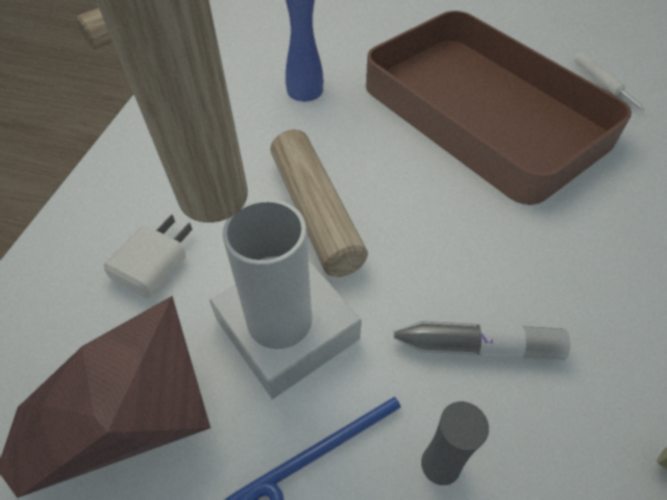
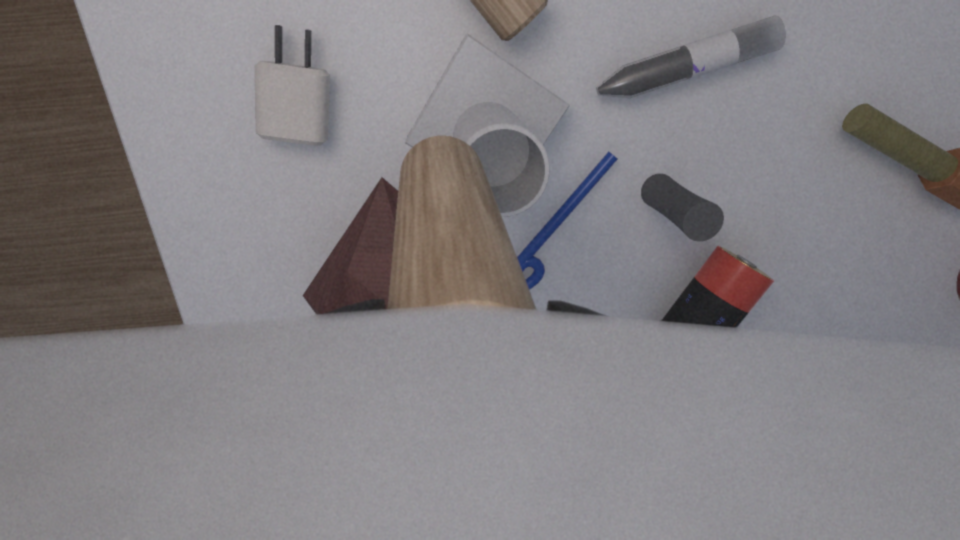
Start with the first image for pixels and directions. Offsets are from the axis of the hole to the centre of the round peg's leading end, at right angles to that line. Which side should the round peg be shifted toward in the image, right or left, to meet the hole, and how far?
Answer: Right, 15.7 mm
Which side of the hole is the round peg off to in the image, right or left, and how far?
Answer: Left, 15.7 mm
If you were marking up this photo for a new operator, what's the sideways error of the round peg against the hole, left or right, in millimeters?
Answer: Left, 15.7 mm
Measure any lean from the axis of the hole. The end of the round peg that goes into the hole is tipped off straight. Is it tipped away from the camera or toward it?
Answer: away
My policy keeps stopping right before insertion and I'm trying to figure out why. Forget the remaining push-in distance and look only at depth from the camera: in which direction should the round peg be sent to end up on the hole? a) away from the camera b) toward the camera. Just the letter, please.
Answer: b
